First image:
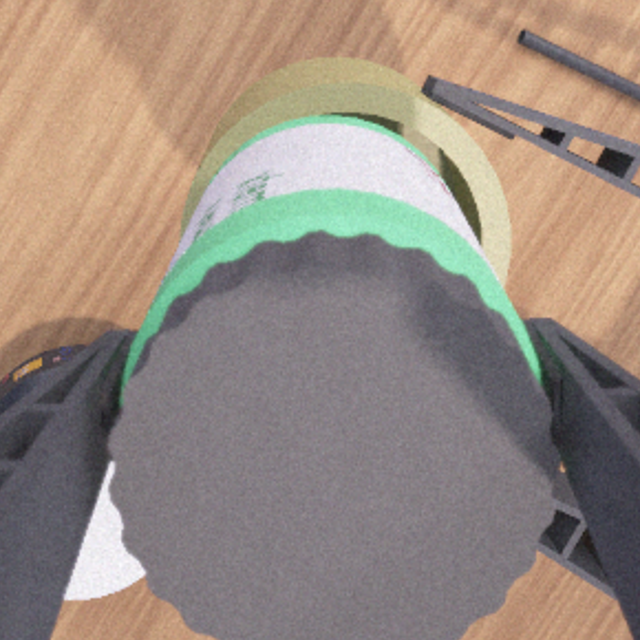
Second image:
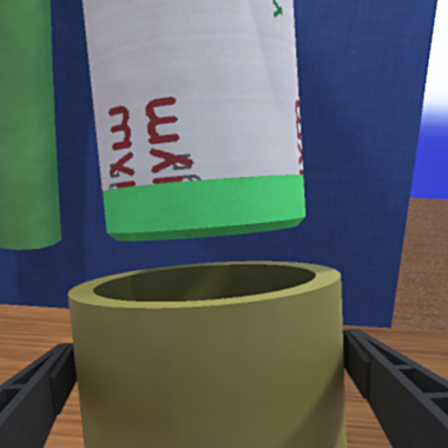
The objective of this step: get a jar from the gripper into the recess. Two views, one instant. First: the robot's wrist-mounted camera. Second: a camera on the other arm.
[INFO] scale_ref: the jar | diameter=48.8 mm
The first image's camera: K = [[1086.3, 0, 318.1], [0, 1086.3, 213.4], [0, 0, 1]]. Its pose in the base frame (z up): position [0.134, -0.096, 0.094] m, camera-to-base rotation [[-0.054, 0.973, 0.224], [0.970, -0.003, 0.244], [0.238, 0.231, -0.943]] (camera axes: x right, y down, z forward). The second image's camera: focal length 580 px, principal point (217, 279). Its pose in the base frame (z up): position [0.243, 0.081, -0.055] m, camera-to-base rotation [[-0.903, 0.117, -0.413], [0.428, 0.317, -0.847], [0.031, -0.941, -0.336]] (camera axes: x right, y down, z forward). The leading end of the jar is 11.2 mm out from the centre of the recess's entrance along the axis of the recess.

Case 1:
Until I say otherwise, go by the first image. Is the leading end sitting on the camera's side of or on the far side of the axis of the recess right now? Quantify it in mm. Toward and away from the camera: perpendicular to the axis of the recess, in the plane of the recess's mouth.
4 mm to the camera's side
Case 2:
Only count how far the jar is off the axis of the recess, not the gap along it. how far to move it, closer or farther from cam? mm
farther, 4 mm
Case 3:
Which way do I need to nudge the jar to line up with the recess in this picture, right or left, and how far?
Right, 3 mm
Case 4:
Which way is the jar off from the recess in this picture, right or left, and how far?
Left, 3 mm
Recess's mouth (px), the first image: (345, 248)
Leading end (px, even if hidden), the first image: (326, 245)
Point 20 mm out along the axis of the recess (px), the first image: (351, 278)
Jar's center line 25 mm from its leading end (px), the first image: (328, 286)
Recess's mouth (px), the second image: (204, 279)
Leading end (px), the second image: (207, 231)
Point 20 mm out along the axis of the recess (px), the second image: (198, 196)
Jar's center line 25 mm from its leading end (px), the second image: (198, 129)
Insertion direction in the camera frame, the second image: [0.07, 0.99, 0.15]
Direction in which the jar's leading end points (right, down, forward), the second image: [0.08, 0.99, 0.13]
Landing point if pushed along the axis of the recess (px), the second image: (210, 276)
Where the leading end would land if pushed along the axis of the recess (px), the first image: (324, 230)
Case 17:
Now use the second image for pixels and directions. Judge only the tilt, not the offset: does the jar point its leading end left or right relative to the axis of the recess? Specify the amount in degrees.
1 degree right
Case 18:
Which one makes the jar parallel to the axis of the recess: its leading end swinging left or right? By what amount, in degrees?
1 degree left
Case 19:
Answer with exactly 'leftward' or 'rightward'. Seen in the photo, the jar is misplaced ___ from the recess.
rightward
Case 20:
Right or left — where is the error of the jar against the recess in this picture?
Right
